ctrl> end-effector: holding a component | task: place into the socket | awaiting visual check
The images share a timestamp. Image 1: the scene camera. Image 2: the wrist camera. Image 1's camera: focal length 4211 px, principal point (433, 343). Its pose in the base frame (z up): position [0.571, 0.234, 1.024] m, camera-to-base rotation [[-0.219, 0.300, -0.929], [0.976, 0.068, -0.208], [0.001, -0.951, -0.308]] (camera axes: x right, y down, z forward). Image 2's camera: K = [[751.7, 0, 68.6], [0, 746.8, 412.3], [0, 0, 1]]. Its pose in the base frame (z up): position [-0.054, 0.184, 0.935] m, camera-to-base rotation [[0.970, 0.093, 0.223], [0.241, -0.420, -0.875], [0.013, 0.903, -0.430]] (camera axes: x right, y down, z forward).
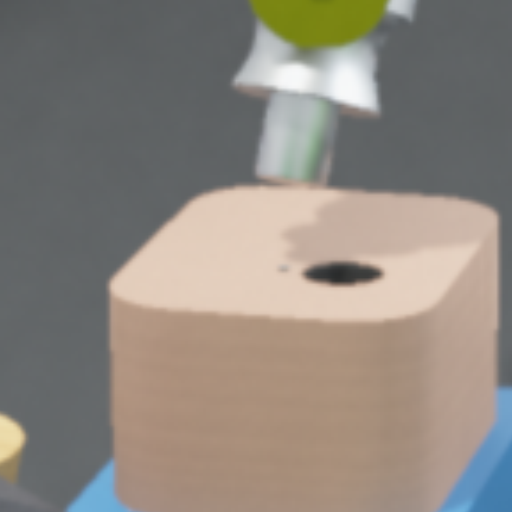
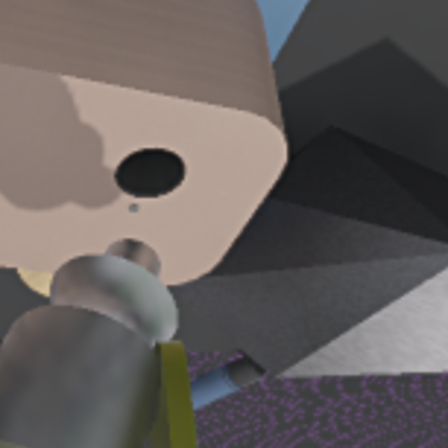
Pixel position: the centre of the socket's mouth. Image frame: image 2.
(150, 174)

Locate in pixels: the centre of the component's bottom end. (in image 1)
(289, 182)

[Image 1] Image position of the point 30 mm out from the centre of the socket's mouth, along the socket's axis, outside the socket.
(341, 77)

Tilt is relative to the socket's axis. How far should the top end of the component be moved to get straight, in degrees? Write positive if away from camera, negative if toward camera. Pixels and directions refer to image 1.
-21°

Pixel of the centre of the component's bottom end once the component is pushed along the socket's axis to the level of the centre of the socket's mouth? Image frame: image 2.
(129, 204)

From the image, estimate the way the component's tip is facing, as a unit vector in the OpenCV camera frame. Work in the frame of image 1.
[-0.19, 0.98, -0.05]

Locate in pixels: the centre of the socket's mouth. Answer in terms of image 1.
(342, 273)

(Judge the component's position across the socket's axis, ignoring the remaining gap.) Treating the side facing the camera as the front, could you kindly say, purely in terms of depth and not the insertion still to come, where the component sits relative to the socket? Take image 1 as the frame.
Behind it

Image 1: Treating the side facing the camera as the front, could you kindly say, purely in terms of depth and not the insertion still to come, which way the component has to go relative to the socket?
Toward the front

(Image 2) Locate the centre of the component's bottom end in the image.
(133, 262)

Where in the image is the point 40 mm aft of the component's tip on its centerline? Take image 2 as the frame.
(55, 430)

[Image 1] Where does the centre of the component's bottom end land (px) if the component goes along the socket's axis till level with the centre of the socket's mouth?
(290, 267)
